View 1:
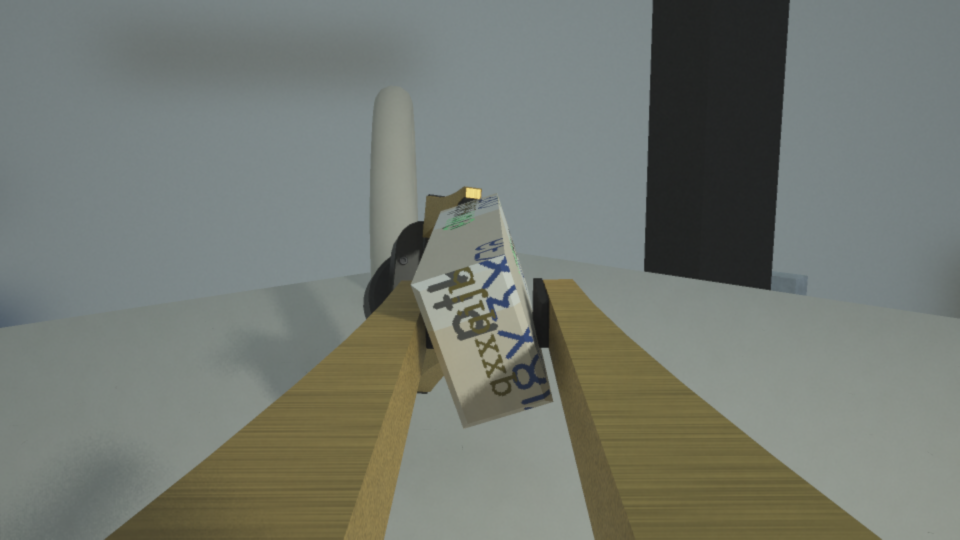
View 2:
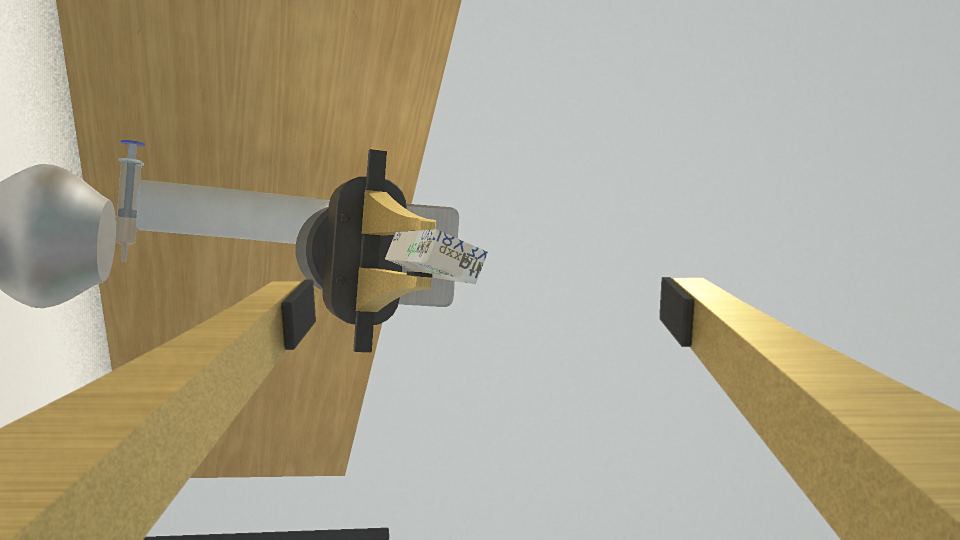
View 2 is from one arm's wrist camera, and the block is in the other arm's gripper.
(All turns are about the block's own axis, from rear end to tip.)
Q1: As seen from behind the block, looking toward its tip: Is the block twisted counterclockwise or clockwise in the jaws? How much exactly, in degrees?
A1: Counterclockwise, 18 degrees

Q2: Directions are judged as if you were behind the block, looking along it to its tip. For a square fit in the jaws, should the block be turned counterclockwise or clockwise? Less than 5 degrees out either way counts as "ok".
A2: Clockwise

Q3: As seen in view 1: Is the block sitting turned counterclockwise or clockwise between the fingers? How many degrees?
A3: Counterclockwise, 18 degrees
